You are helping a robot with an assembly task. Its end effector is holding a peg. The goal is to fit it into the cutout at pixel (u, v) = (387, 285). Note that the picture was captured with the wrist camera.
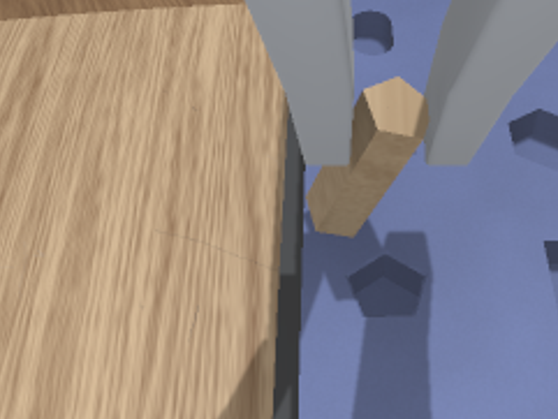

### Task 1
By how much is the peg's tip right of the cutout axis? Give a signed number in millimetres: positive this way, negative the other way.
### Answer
-12
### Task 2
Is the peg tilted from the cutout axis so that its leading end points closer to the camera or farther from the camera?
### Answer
farther
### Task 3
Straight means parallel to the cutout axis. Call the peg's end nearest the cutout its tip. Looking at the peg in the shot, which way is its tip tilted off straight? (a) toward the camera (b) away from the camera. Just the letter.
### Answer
b
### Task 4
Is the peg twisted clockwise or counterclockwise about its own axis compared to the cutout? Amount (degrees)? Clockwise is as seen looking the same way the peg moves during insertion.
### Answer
0°
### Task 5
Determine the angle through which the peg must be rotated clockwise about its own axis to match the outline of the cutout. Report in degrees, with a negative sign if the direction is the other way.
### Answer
0
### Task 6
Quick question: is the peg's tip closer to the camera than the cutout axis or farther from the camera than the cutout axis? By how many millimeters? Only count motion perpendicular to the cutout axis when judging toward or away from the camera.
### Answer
18 mm farther
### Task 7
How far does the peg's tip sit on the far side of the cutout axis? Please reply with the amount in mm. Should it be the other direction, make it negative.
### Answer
18
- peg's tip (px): (335, 210)
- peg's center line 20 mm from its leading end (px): (364, 164)
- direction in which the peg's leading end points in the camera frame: [-0.29, 0.51, 0.81]
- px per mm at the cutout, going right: 4.7
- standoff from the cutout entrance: 2 mm
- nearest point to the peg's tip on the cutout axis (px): (387, 279)
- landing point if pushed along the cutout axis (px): (335, 217)
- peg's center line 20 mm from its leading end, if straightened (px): (335, 149)
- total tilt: 19°
